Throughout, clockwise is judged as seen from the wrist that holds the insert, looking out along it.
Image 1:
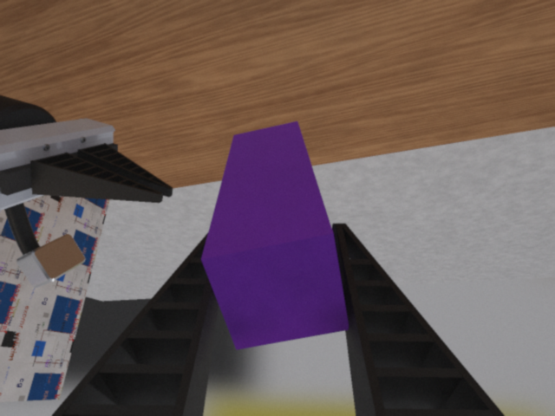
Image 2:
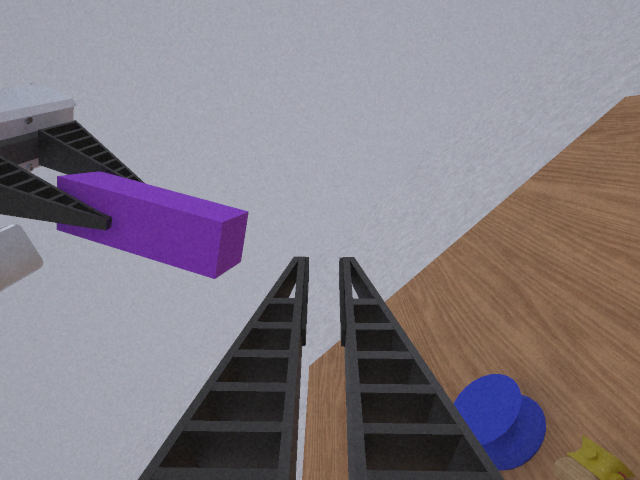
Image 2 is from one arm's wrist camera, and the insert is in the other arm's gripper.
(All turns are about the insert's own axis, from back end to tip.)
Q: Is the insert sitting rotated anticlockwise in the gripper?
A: Yes
